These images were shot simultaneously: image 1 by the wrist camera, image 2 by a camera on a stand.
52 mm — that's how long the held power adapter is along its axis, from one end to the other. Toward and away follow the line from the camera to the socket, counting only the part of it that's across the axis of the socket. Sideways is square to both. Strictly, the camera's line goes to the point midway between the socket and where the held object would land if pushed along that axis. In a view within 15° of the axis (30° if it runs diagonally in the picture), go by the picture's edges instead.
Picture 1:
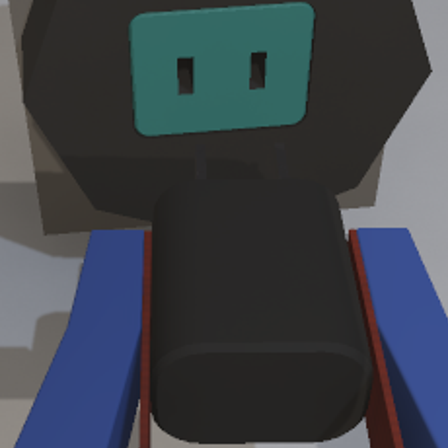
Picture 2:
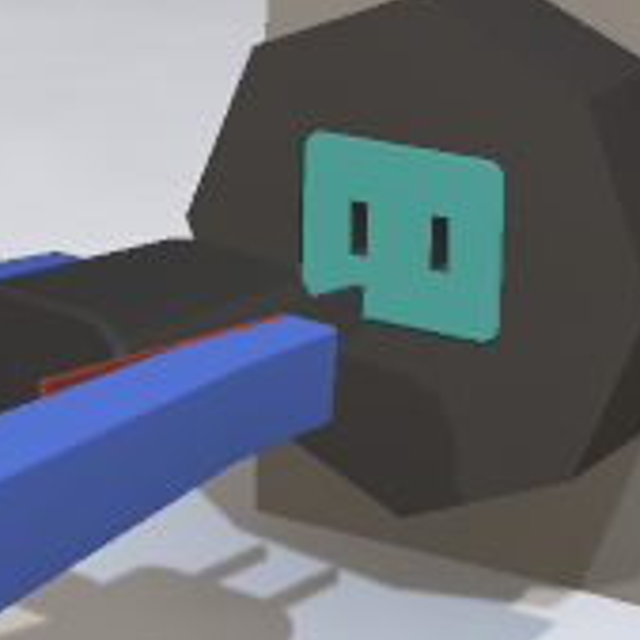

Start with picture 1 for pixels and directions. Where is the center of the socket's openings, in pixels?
[221, 73]

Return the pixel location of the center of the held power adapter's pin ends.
[238, 158]

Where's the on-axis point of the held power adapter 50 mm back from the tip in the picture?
[259, 385]

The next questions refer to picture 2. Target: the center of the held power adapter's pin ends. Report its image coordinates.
[321, 298]

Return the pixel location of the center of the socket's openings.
[399, 236]

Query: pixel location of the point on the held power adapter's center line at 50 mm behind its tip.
[45, 375]

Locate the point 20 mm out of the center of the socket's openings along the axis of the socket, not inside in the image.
[318, 273]

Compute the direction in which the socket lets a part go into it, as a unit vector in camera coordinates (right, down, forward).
[0.45, -0.12, 0.89]

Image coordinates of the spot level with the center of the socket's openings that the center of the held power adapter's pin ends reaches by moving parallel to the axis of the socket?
[398, 261]

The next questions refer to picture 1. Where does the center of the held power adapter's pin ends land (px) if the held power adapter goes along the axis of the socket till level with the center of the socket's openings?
[221, 90]

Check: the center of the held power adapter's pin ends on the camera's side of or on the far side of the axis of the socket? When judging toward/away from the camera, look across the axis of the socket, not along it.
Far side

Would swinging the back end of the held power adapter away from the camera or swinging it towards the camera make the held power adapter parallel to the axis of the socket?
Away

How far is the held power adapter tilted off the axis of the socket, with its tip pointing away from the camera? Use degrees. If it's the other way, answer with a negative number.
5

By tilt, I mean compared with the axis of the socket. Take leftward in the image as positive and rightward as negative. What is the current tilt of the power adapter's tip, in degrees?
-5°

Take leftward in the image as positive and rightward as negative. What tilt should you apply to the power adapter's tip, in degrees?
5°
